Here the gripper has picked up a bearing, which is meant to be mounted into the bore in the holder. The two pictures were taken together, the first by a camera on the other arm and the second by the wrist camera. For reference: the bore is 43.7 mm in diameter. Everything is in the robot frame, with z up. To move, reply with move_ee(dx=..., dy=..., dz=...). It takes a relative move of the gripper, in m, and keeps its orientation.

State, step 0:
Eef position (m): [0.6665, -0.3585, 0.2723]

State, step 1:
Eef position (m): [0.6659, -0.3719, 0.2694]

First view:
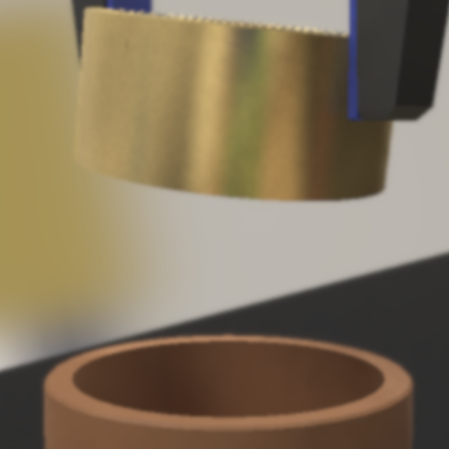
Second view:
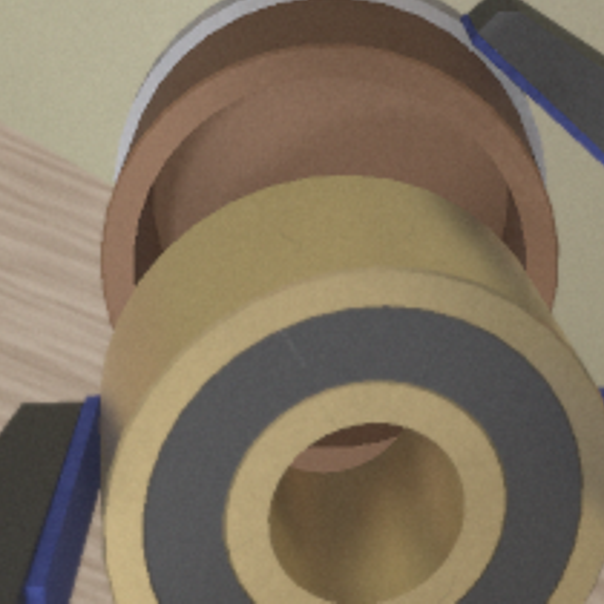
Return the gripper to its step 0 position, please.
move_ee(dx=0.0006, dy=0.0134, dz=0.0029)
